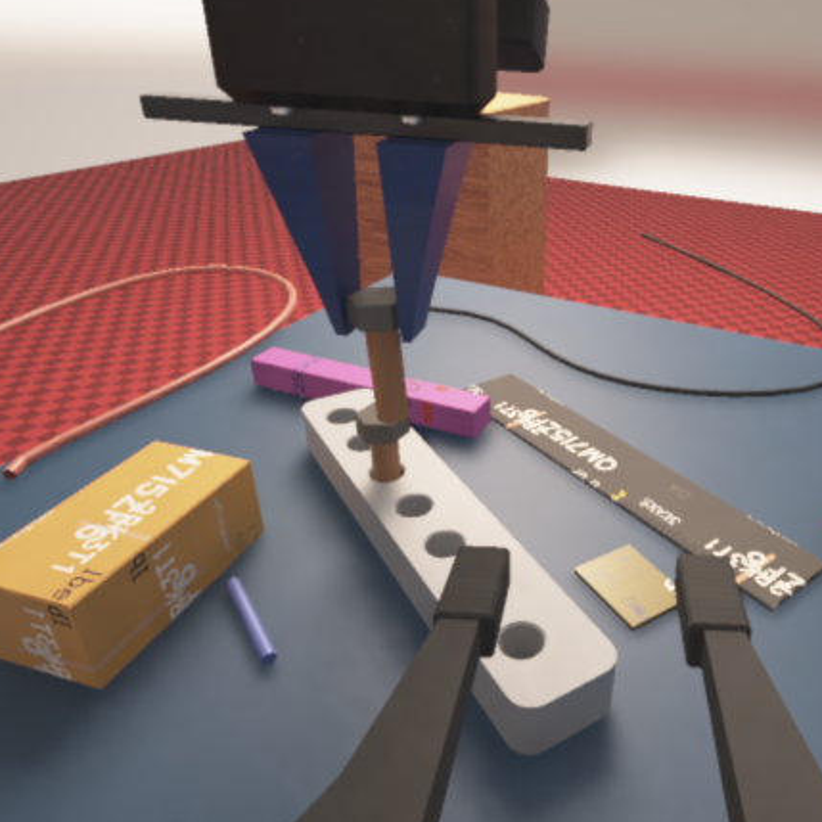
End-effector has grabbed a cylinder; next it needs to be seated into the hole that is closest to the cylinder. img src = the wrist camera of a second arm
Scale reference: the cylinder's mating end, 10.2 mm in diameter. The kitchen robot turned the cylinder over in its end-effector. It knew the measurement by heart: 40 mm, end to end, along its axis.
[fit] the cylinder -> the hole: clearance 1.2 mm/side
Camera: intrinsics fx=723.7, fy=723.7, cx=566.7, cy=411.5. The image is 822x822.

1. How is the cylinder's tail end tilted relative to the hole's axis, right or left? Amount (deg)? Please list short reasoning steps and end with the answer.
Lower end at (393, 415)
30 mm back along its center line: (381, 328)
If it were straight, that would be at (385, 328)
The difference has a component of 3.8 px left
At about 3.44 px/mm, that's 3.8 / 3.44 = 1.1 mm
Its tail end leans asin(1.1 / 30) = 2° that way, so its lower end points right
Answer: 2° left

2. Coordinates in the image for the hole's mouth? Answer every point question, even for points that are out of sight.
(413, 505)

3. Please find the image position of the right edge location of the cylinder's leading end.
(409, 413)

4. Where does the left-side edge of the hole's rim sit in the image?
(395, 507)

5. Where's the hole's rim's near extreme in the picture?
(414, 516)

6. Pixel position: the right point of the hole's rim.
(432, 503)

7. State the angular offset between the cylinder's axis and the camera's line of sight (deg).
61

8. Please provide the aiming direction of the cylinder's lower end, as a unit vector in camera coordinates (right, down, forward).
[0.00, 0.87, 0.49]

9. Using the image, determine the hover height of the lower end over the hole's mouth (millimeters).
35.7

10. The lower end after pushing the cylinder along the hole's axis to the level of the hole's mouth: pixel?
(401, 505)
